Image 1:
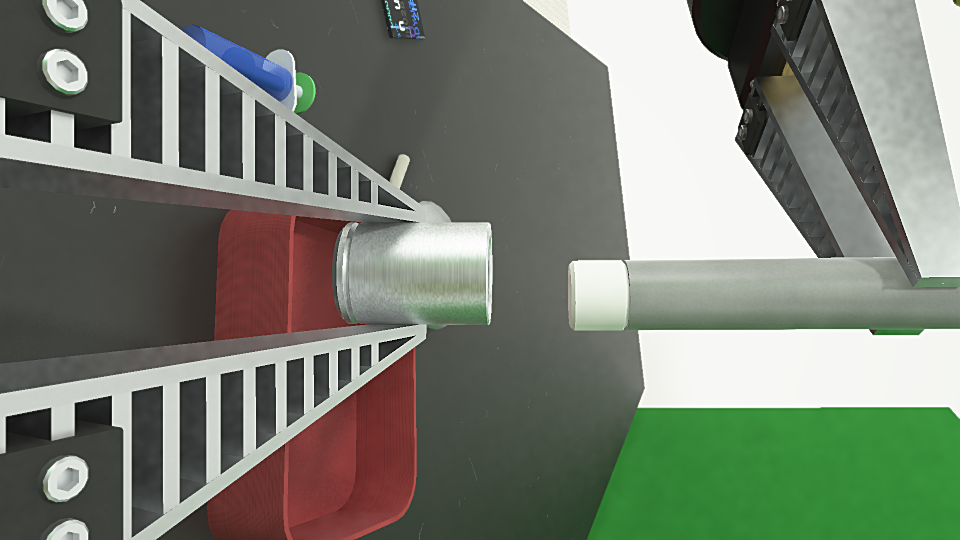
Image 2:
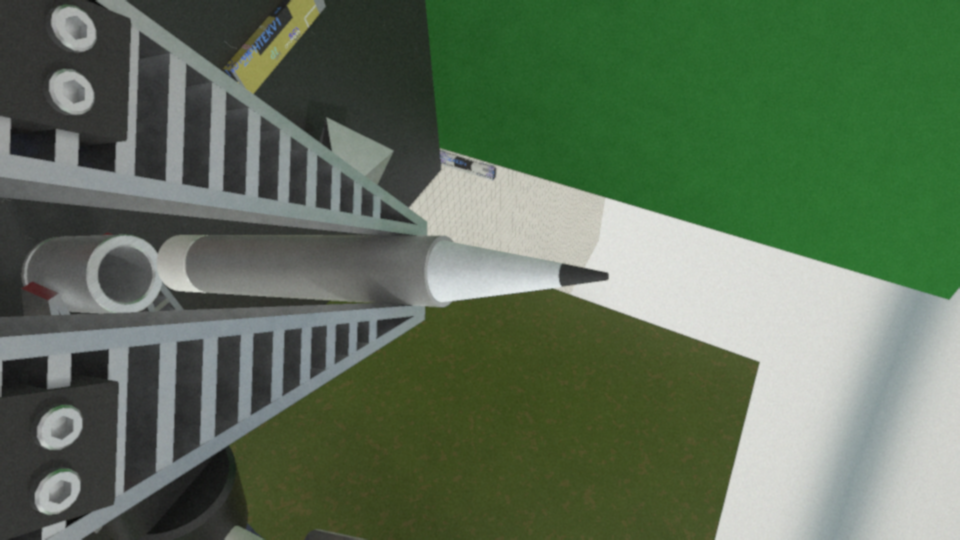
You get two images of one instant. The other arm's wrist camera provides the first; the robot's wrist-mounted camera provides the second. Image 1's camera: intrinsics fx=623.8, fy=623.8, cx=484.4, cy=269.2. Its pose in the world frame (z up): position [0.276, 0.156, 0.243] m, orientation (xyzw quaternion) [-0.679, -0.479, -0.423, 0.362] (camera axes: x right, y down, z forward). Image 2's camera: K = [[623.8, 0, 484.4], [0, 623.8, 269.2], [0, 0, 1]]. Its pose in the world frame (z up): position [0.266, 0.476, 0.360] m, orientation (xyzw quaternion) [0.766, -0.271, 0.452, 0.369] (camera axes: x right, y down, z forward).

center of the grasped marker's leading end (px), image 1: (569, 295)
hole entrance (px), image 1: (490, 273)
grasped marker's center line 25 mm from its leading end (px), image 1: (663, 294)
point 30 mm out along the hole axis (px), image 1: (601, 274)
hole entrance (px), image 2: (127, 274)
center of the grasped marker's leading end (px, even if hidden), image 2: (180, 262)
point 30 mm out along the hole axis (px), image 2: (185, 275)
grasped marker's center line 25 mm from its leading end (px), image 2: (232, 264)
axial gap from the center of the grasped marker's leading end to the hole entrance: 21.6 mm
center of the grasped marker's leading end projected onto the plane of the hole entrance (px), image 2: (139, 263)
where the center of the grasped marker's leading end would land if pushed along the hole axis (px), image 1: (490, 295)
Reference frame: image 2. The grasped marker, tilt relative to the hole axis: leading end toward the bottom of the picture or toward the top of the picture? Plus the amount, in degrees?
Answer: 1.3° up
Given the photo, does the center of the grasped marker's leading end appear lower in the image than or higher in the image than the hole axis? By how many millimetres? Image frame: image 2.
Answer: 4.1 mm higher
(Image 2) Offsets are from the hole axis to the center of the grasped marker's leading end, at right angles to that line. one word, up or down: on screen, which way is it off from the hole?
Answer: up
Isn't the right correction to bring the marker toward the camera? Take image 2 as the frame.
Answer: Yes
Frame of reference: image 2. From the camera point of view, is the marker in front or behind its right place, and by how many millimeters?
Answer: Behind, 4.3 mm
